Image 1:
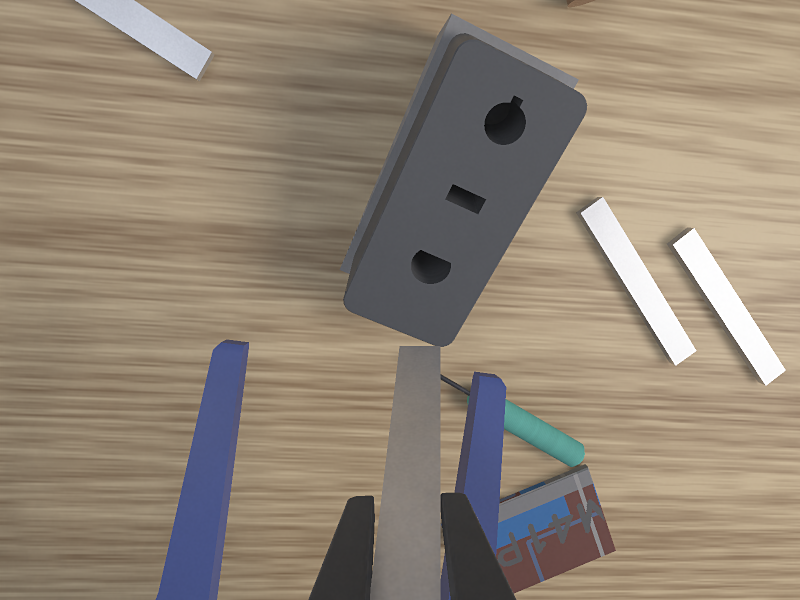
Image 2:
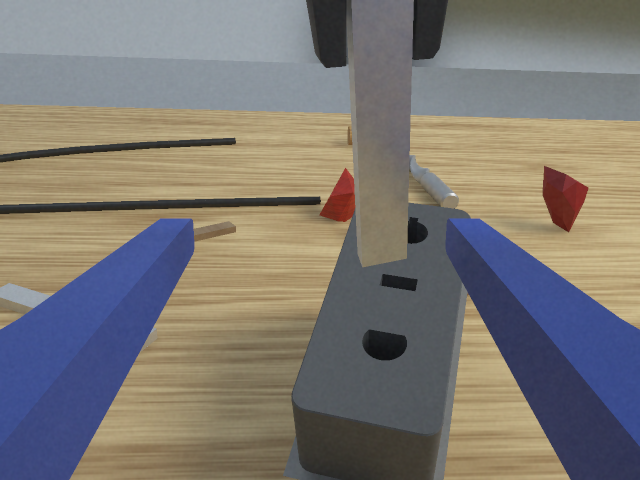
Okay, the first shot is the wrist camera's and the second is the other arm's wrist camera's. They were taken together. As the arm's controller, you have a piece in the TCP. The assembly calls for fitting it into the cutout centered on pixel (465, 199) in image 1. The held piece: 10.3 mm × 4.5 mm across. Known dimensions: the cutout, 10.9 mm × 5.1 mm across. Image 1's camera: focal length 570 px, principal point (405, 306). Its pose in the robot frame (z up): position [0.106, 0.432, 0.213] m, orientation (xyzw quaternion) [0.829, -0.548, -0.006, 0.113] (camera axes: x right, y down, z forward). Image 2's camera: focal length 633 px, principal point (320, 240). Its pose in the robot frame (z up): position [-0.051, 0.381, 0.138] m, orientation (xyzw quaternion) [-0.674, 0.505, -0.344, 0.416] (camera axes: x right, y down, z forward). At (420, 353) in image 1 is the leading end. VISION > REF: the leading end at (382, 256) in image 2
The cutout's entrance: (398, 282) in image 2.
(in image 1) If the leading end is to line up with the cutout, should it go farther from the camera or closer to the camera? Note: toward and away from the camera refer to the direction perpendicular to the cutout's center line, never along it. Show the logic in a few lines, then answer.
Image 1: leading end at (420, 353), cutout at (465, 199)
Image 2: leading end at (382, 256), cutout at (398, 282)
Let g be the gap along the axis, d the offset away from image 1's camera, and s the offset to the right in image 1
s ≈ -16.3 mm
In image 1 it looks 34.2 mm out along the axis: 0.31 g + 0.94 d + 0.15 s = 34.2
In image 2 it looks 5.6 mm out along the axis: 0.69 g - 0.66 d + 0.3 s = 5.6
Solving: g = 39.9 mm, d = 25.8 mm
Final answer: closer
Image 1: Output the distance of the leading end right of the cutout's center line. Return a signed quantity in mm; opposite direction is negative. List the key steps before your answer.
Leading end at (420, 353), cutout at (465, 199)
Gap along the axis ≈ 39.9 mm
Pushed straight in, it lands at (419, 284)
Its miss has a component of 53.9 px left
Scale that way ≈ 3.31 px/mm
Offset = 53.9 / 3.31 = 16.3 mm
Final answer: -16.3
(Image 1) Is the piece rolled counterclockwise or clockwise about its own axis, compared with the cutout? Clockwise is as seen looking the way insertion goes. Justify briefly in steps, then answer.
Across its leading end, its midline runs from (399, 353) to (440, 353)
Matched to the cutout, that would run from (401, 345) to (438, 360)
So it's rolled about 26° counterclockwise
Final answer: counterclockwise
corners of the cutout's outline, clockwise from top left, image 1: (452, 183), (486, 199), (478, 214), (444, 199)
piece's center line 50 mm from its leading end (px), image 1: (411, 508)
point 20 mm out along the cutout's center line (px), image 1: (471, 222)
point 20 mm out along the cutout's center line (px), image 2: (401, 233)
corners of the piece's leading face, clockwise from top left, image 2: (357, 253), (401, 245), (406, 258), (362, 267)
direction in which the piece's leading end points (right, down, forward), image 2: [0.07, 0.73, 0.68]
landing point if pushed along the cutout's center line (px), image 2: (378, 362)
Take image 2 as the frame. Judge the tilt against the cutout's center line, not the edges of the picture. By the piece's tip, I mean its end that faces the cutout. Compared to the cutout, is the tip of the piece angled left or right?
Right.
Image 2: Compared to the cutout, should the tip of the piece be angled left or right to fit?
Left.
